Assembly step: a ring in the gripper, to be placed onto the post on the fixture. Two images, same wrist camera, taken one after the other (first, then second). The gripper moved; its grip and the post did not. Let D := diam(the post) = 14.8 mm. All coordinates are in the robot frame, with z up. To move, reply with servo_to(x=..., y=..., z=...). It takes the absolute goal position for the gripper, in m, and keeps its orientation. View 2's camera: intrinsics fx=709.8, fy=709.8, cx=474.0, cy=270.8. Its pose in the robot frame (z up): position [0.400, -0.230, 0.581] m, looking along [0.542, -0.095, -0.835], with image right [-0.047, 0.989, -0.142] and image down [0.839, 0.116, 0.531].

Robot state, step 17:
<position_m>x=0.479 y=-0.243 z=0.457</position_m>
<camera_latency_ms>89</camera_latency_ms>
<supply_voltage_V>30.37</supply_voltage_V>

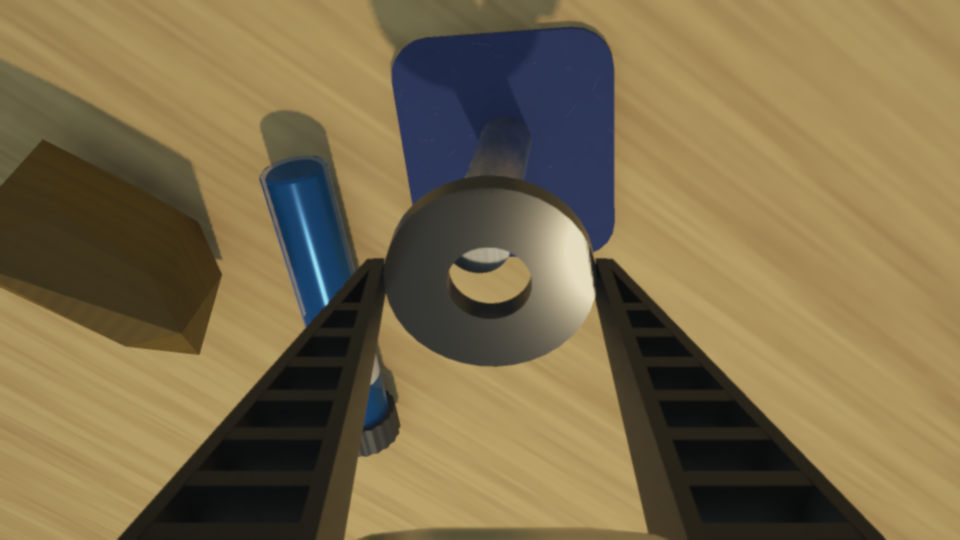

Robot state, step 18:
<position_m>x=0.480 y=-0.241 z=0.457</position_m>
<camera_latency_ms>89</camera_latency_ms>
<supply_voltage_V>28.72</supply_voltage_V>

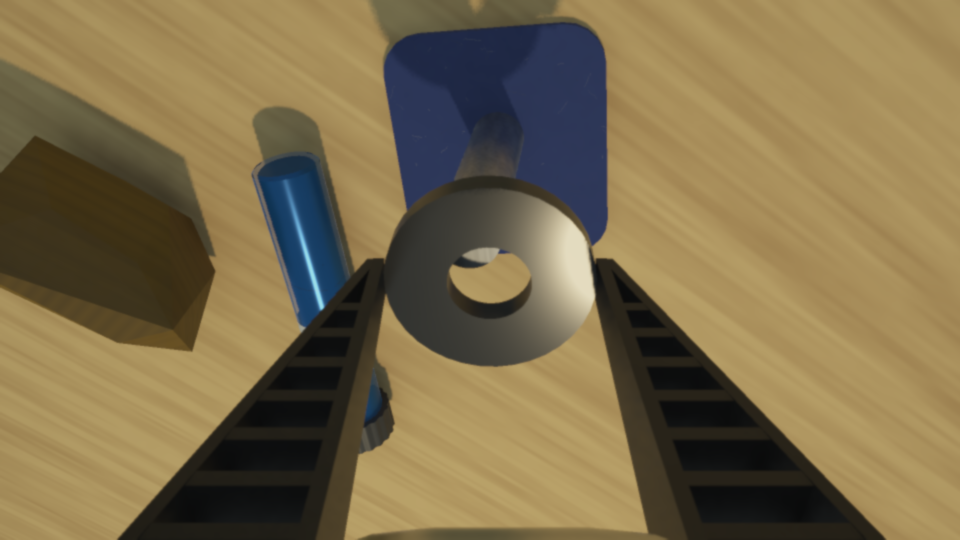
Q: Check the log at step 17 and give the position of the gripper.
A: x=0.479 y=-0.243 z=0.457
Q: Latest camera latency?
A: 89 ms
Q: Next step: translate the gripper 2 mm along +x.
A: servo_to(x=0.482, y=-0.241, z=0.457)
